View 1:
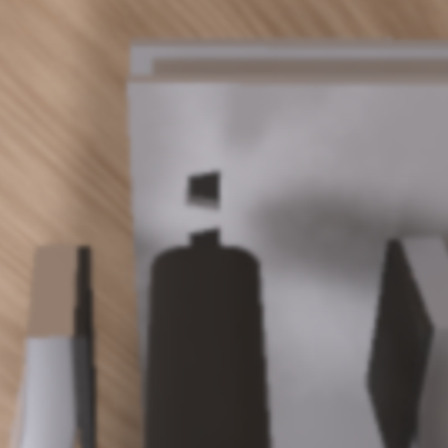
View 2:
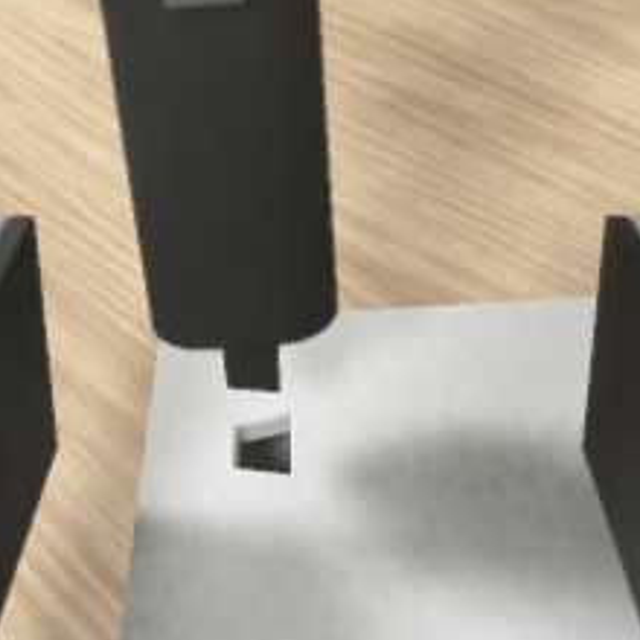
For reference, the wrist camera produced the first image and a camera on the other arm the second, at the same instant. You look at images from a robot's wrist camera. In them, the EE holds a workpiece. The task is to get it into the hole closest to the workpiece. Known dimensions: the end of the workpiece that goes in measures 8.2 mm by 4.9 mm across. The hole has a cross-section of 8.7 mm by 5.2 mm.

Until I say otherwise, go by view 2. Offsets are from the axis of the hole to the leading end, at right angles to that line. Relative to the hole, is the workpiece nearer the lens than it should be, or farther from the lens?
Nearer

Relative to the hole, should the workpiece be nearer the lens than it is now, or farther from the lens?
Farther
